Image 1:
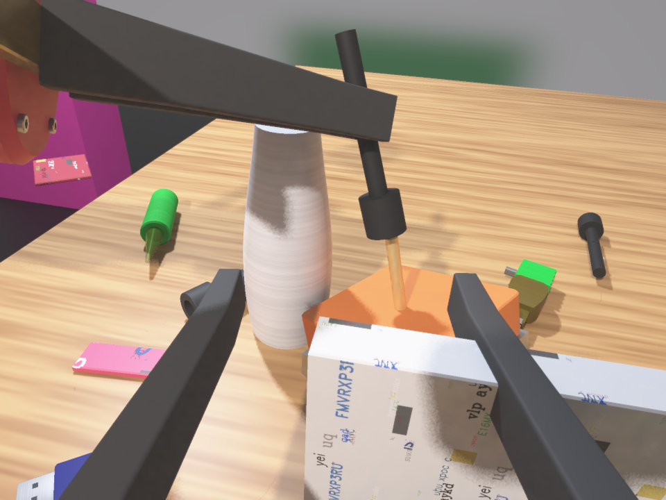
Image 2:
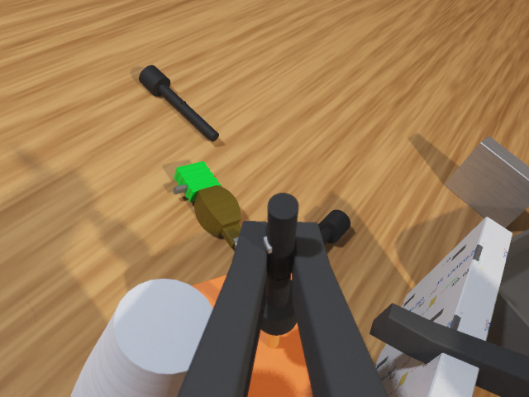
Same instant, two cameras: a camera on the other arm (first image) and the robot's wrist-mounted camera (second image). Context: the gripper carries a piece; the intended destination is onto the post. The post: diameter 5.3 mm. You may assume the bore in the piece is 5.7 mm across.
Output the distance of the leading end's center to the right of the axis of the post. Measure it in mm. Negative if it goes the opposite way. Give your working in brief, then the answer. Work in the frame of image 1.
Leading end at (386, 232), post at (391, 237)
Gap along the axis ≈ 2.6 mm
Pushed straight on, it lands at (387, 238)
Its miss has a component of 4.0 px to the left
Scale that way ≈ 2.5 px/mm
Offset = 4.0 / 2.5 = 1.6 mm
=> -1.6
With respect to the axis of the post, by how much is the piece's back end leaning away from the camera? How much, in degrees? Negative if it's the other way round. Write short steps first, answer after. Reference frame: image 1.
If it were straight, the piece would be seen about 72° from end-on
It's seen about 72° from end-on
Its back end leans 72 - 72 = 0°
=> 0
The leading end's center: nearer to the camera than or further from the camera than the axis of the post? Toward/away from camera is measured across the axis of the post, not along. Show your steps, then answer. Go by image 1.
Image 1: leading end at (386, 232), post at (391, 237)
Image 2: leading end at (276, 313), post at (275, 312)
Let g be the gap along the axis, d the offset away from image 1's camera, and s the offset to the right in image 1
s ≈ -1.6 mm
In image 1 it looks 2.2 mm out along the axis: 0.95 g + 0.32 d = 2.2
In image 2 it looks 0.3 mm across the axis (right is positive): -0.94 d + 0.33 s = 0.3
Solving: g = 2.6 mm, d = -0.9 mm
=> Nearer
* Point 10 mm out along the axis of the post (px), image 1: (388, 213)
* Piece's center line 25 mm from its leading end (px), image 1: (374, 172)
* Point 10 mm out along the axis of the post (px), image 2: (277, 300)
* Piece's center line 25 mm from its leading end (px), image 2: (277, 287)
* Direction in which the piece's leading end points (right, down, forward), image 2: [0.00, 0.54, 0.84]
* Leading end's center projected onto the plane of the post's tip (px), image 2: (275, 316)
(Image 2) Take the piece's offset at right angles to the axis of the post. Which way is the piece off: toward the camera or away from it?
Toward the camera, 1.8 mm.
